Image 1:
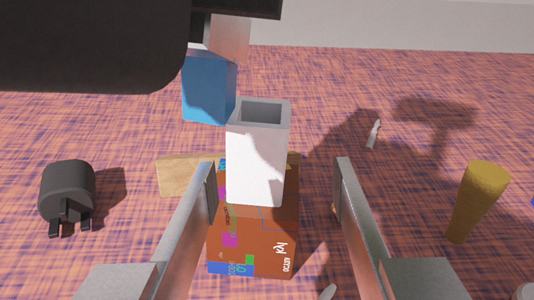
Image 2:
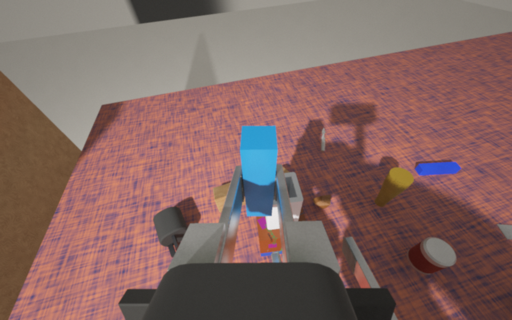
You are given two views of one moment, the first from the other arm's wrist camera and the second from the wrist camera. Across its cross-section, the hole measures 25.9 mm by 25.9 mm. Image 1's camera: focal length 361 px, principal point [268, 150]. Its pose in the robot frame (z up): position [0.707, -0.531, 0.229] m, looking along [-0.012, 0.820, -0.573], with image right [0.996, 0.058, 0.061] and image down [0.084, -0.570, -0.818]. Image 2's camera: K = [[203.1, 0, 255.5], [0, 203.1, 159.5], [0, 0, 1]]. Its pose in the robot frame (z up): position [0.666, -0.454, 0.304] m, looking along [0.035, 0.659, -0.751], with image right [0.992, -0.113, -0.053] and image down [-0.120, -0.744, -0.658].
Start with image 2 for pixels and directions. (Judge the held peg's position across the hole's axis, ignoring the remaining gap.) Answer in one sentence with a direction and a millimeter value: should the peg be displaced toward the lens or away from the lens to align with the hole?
It should be displaced 25.6 mm away from the lens.
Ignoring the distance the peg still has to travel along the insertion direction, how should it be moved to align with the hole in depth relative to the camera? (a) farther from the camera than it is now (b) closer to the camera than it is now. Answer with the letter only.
a
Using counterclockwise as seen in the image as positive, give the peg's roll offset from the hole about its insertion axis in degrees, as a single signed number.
-7
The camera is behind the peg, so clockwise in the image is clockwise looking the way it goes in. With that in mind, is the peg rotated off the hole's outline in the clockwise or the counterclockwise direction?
It's rotated off in the clockwise direction.
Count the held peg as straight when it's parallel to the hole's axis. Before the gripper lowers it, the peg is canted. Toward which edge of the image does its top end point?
Right
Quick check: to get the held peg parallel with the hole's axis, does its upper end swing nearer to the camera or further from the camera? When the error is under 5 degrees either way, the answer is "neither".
neither
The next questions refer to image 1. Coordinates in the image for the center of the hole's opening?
[260, 111]
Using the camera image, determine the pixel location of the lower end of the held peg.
[210, 112]
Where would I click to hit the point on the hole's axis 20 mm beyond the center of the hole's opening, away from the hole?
[261, 81]
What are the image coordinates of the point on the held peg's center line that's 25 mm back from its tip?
[210, 70]
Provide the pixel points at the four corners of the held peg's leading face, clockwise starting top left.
[197, 100], [235, 107], [224, 126], [182, 119]
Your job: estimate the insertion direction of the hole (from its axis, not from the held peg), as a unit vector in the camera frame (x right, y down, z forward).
[-0.06, 0.82, 0.57]
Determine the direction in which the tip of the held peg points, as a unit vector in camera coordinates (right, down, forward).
[-0.10, 0.82, 0.56]
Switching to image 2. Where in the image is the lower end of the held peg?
[259, 205]
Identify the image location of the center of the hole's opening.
[281, 187]
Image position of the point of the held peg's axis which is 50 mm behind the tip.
[259, 172]
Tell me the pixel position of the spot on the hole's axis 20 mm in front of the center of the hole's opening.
[282, 176]
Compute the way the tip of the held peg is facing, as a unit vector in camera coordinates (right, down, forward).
[0.02, 0.67, 0.74]
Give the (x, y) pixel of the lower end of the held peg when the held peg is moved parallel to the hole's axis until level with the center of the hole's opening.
[259, 209]
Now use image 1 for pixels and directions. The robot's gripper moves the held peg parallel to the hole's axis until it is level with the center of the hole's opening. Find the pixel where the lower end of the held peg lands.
[210, 126]
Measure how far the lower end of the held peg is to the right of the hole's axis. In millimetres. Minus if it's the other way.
-28.9
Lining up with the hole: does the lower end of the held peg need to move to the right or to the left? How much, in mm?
Right, 28.9 mm
